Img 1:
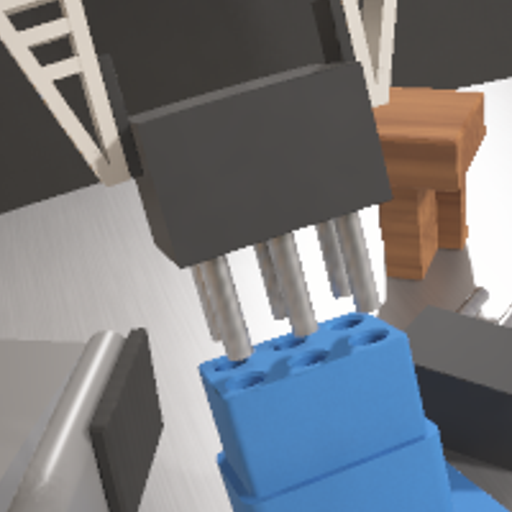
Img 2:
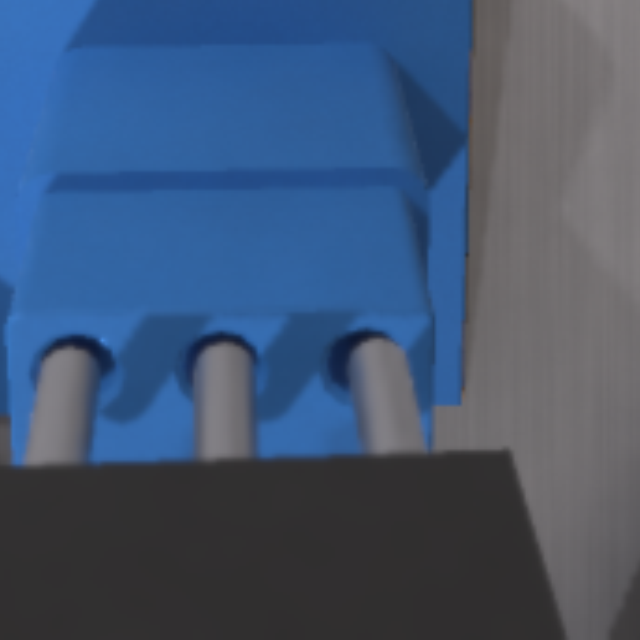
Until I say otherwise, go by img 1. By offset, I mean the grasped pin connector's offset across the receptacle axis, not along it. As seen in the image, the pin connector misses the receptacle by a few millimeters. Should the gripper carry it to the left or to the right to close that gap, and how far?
To the left, 0.7 mm
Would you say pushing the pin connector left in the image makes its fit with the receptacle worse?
No
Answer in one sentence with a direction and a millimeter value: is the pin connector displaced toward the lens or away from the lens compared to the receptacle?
It is displaced 4.5 mm toward the lens.
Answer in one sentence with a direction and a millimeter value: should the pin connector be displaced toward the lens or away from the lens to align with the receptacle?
It should be displaced 4.5 mm away from the lens.
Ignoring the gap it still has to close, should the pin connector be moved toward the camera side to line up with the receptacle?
No
